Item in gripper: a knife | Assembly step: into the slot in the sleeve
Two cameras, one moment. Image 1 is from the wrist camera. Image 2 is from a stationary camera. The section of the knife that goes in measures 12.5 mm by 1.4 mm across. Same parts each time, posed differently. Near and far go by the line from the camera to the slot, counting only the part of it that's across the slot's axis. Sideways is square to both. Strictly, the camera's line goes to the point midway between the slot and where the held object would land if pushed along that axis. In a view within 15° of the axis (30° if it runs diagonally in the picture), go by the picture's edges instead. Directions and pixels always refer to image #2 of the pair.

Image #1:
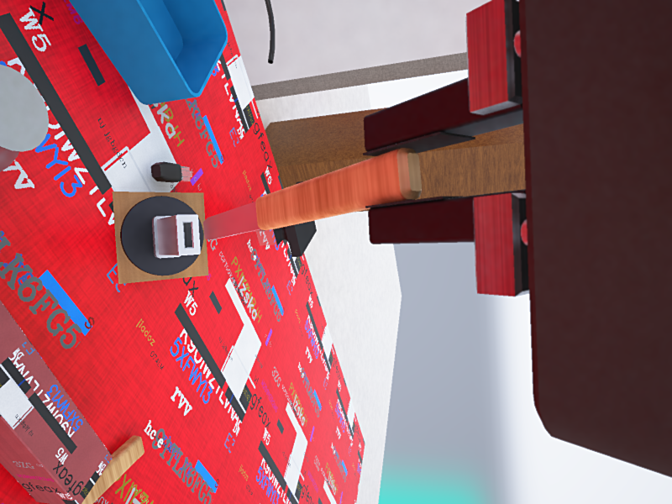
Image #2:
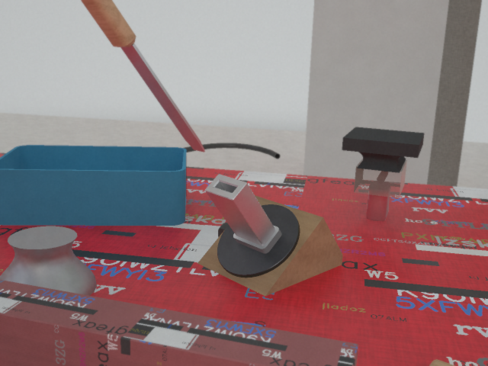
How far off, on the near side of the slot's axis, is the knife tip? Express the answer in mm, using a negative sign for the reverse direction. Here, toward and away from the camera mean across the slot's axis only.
-1.3
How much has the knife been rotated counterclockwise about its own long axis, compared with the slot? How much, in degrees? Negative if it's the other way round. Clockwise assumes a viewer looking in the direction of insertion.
0
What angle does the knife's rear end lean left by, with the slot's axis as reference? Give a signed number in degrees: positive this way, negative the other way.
1
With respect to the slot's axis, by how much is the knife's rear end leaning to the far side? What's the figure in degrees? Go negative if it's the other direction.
3
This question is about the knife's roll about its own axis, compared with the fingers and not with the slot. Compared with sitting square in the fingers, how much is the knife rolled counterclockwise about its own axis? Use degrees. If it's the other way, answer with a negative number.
0
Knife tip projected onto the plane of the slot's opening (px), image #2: (223, 186)
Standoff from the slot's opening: 29.5 mm

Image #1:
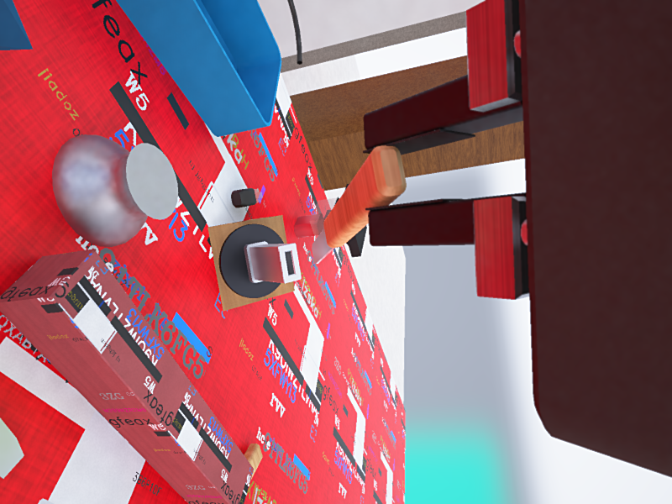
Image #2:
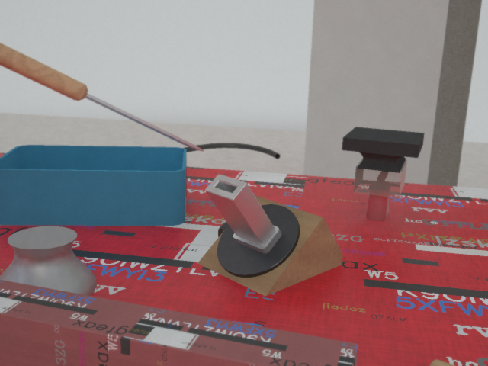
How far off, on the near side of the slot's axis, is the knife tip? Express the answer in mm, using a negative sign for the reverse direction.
-5.2
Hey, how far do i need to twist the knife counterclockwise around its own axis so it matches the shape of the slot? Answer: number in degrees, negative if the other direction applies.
4
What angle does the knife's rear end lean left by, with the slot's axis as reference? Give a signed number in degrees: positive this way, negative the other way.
27
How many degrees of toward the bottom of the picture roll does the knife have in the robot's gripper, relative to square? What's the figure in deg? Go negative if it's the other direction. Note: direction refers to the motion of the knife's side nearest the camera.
-5
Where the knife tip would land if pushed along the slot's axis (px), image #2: (221, 182)
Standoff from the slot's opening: 27.2 mm

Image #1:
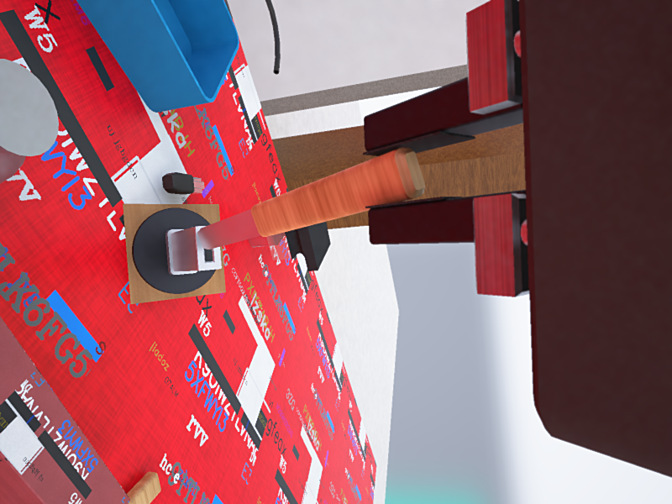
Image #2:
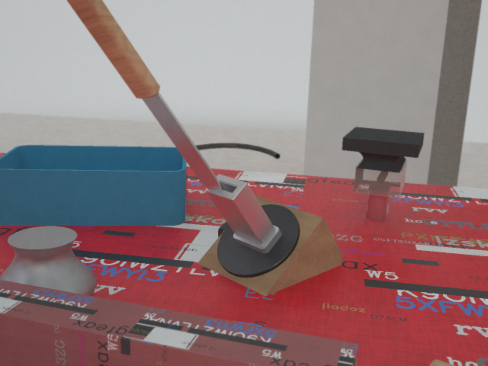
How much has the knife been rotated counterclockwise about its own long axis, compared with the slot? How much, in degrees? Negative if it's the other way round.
16
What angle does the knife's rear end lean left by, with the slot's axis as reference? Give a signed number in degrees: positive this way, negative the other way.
1
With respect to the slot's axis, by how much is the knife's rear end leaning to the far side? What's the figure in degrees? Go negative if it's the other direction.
3
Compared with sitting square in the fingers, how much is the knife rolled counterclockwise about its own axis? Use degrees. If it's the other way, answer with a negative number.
16
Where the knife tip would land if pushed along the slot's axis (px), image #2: (215, 189)
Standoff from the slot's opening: 0.4 mm
